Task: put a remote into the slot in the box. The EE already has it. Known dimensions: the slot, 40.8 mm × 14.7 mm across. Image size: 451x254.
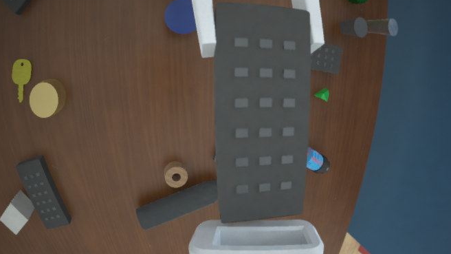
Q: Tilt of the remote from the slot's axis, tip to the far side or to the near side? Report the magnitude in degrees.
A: 5 degrees to the far side
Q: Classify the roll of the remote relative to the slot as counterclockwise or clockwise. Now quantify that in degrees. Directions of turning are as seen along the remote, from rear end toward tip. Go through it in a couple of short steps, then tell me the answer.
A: Across its tip, its midline runs from x=222, y=217 to x=295, y=209
Matched to the slot, that would run from x=222, y=213 to x=297, y=213
So it's rolled about 12° counterclockwise
Answer: 12 degrees counterclockwise
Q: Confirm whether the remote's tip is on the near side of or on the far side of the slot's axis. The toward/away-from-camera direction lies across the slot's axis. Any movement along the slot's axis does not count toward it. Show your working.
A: Tip at x=260, y=213, slot at x=261, y=235
Gap along the axis ≈ 6.6 mm
Pushed straight in, it lands at x=259, y=225
Its miss has a component of 9.8 px to the far side
Scale that way ≈ 0.99 px/mm
Offset = 9.8 / 0.99 = 9.9 mm
Answer: Far side
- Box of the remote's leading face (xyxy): [221, 204, 299, 223]
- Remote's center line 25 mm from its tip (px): x=260, y=165
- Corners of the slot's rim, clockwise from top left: x=219, y=227, x=302, y=227, x=308, y=242, x=215, y=243
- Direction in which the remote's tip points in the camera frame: [0.00, 0.96, 0.28]
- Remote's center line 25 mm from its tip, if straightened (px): x=260, y=163
